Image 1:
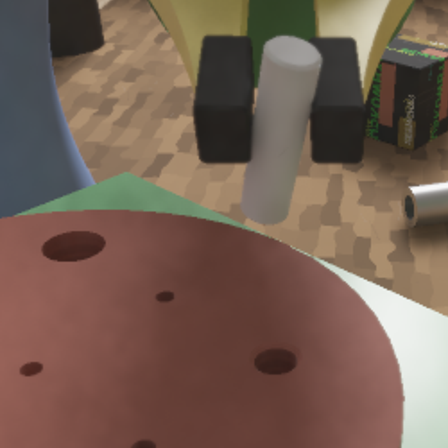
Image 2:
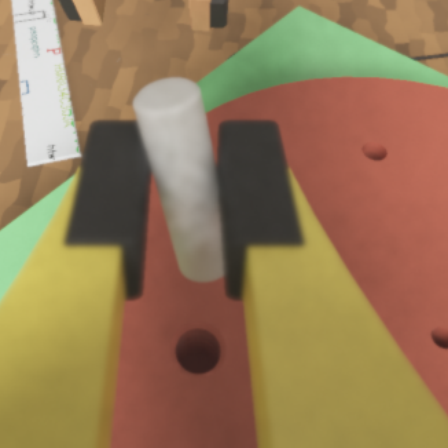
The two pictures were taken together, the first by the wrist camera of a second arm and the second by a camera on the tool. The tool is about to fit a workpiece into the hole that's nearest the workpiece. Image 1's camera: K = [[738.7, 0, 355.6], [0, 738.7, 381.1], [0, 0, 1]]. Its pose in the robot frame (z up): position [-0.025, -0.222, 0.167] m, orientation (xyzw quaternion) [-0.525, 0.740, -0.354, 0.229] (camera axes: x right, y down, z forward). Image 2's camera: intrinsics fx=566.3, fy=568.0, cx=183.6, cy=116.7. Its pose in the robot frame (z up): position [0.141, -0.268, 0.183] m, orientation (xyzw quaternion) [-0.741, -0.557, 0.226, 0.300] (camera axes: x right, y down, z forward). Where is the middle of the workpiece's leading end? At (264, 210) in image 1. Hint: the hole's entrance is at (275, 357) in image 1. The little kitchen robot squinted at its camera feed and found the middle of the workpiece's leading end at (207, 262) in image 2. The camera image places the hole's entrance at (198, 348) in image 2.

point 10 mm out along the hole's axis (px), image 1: (273, 319)
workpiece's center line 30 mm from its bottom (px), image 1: (291, 60)
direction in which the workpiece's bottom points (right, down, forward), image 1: [-0.24, 0.59, 0.77]
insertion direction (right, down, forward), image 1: [-0.03, 0.76, 0.65]
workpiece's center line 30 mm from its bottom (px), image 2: (168, 103)
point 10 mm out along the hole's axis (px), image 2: (199, 327)
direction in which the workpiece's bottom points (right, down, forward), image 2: [0.19, 0.83, 0.53]
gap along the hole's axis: 34.6 mm
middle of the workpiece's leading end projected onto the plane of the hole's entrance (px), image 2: (202, 349)
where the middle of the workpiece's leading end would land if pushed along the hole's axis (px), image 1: (272, 357)
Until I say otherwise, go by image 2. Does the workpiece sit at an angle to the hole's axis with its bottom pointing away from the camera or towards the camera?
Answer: towards
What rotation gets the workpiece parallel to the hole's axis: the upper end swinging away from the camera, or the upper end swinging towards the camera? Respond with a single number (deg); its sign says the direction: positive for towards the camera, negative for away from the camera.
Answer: 12
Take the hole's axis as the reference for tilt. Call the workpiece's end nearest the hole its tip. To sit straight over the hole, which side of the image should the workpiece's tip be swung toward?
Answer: Left
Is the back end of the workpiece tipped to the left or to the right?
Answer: left
